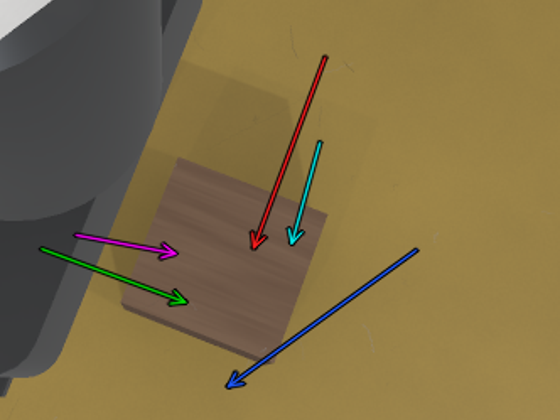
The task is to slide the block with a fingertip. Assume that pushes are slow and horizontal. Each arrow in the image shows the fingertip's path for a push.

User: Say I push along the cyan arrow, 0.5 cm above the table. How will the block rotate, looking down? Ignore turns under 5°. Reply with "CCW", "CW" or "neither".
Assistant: CW
